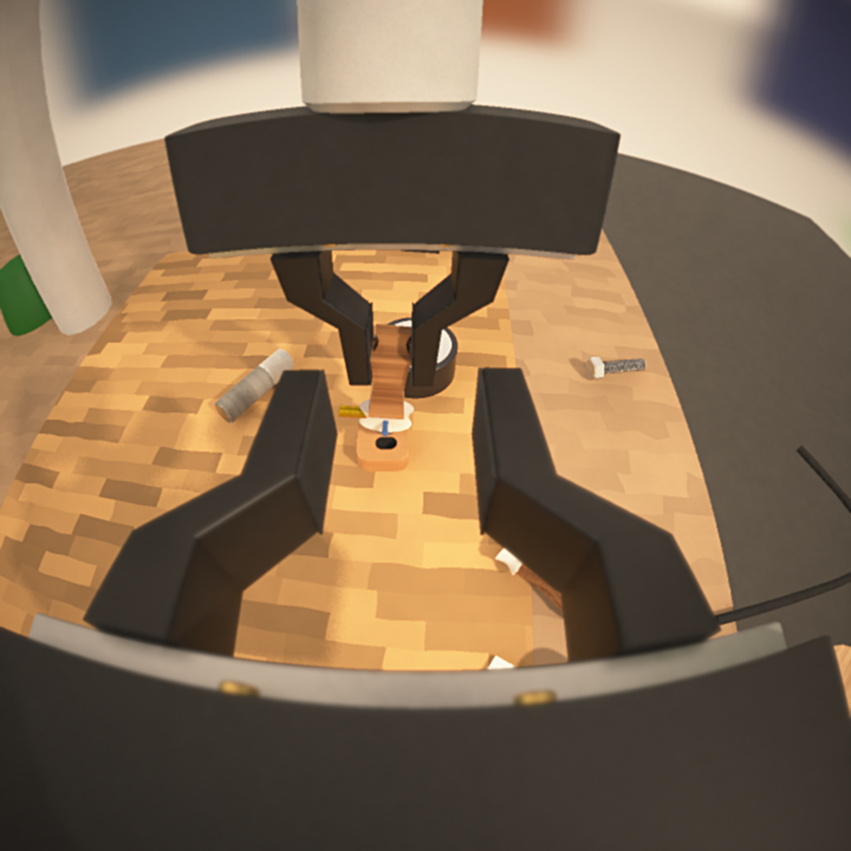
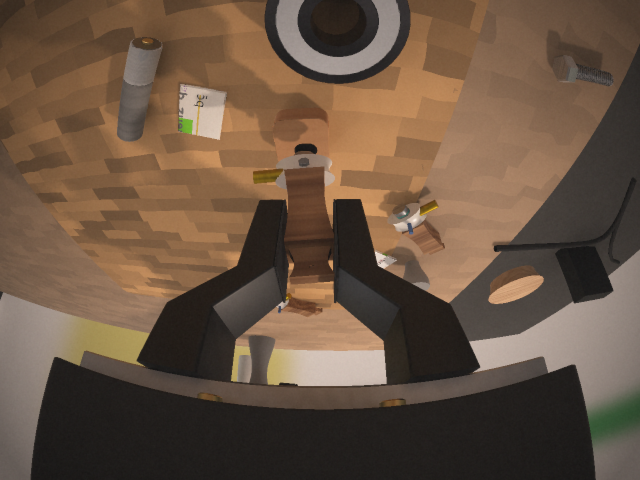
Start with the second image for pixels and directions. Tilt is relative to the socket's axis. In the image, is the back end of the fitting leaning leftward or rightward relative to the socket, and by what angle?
Rightward, 5°

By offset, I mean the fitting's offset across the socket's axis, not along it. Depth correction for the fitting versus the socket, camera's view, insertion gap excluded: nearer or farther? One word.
farther

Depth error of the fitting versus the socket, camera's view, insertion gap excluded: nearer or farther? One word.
nearer

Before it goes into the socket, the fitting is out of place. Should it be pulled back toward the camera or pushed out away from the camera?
Pushed out

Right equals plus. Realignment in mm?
0.7 mm

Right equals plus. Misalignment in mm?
-0.7 mm

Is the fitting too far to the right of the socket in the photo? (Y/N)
N
